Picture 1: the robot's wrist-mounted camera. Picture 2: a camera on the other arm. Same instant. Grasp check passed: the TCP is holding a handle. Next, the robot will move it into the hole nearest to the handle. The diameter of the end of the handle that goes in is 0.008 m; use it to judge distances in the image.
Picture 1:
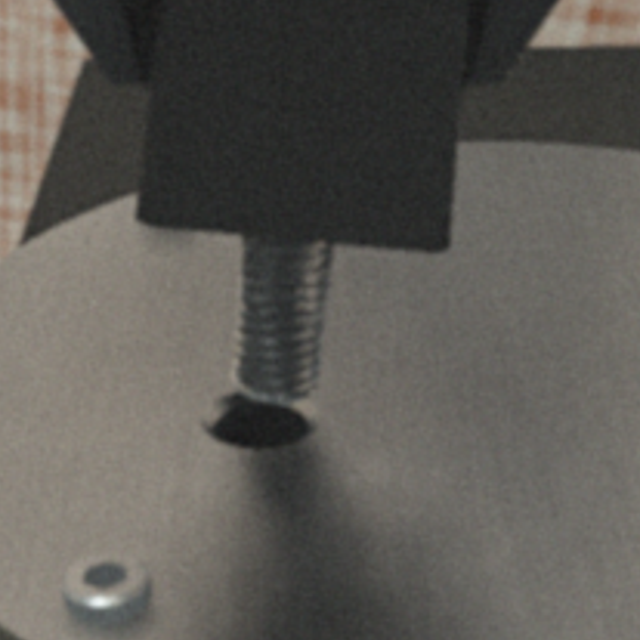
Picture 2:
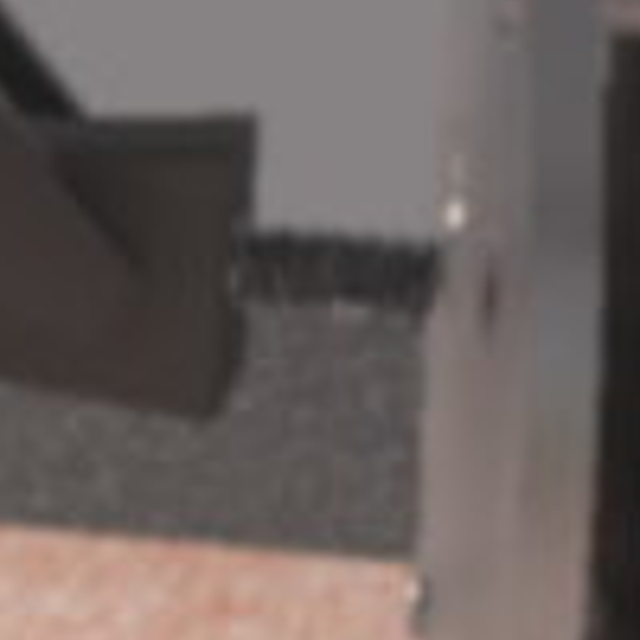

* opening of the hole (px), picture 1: [260, 417]
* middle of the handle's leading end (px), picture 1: [275, 382]
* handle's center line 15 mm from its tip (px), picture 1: [290, 220]
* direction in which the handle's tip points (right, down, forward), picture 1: [-0.10, 0.75, 0.65]
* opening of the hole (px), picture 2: [490, 289]
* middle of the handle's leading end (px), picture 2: [447, 279]
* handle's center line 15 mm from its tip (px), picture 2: [276, 266]
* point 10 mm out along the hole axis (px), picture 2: [374, 283]
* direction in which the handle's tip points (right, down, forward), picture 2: [0.99, 0.07, -0.11]
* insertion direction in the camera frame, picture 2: [1.00, 0.05, 0.01]
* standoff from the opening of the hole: 3.7 mm
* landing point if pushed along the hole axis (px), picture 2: [489, 281]
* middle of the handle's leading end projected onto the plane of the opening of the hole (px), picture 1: [276, 419]

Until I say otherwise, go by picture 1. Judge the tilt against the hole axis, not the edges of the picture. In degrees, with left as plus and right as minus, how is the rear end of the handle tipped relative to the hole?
-7°

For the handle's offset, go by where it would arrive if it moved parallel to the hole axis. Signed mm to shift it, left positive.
1.4 mm

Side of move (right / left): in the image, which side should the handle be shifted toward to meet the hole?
Left

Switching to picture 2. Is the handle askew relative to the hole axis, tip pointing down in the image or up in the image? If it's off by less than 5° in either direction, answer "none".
none
